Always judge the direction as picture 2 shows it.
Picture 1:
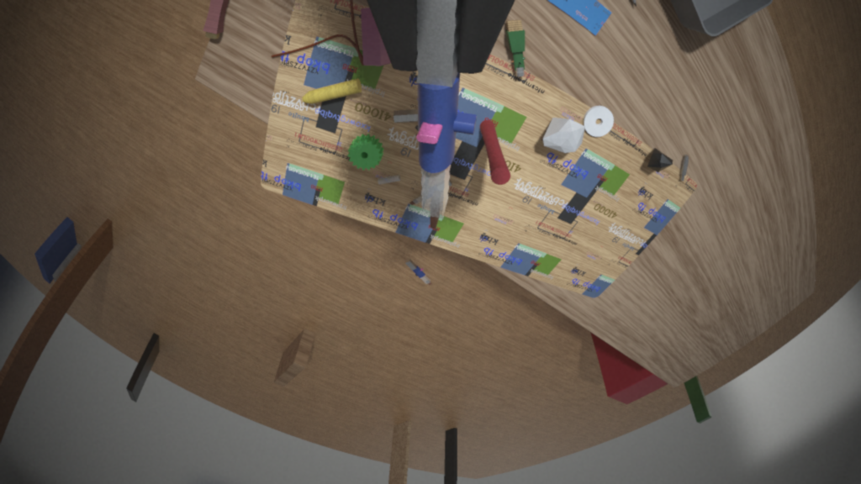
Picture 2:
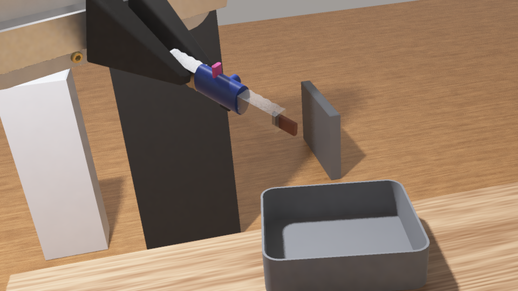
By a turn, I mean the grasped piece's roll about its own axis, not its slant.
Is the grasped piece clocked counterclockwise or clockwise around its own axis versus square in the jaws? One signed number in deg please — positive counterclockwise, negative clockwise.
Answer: 11
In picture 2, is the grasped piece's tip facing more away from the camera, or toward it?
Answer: Toward
